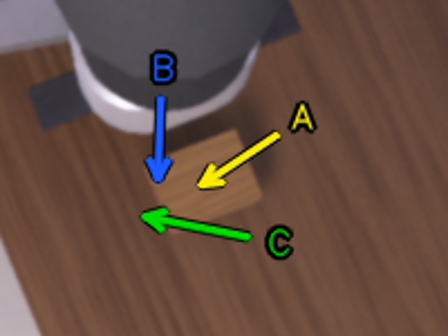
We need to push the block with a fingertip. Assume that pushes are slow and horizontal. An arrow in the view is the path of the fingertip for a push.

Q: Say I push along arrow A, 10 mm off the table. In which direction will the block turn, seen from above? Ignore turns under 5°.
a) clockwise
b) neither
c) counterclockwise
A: b
